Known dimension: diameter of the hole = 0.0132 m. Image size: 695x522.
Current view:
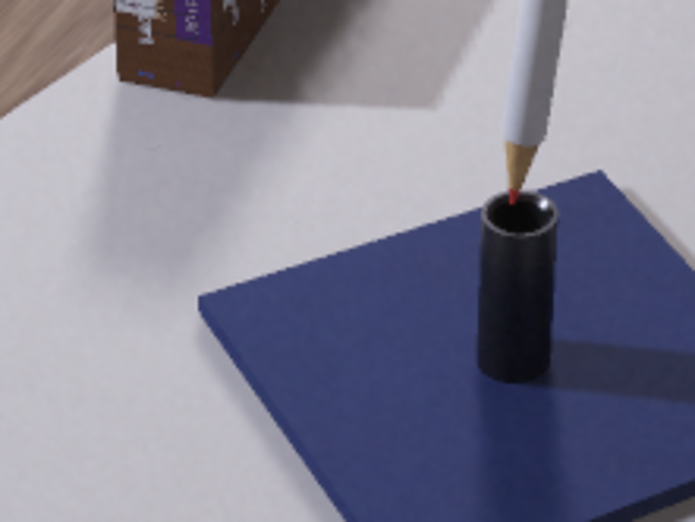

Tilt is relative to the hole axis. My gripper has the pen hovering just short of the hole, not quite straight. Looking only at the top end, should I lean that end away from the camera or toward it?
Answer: Toward the camera.

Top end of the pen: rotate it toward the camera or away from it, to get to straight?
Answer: Toward

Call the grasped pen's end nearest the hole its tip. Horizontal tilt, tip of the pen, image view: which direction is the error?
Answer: Left

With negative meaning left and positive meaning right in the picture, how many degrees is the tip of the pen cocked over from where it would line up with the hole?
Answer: -6°

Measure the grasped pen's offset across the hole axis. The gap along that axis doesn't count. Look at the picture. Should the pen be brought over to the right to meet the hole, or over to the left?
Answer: right

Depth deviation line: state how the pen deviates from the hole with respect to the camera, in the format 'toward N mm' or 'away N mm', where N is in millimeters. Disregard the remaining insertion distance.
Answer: away 2.0 mm

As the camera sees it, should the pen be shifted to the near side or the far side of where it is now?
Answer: the near side
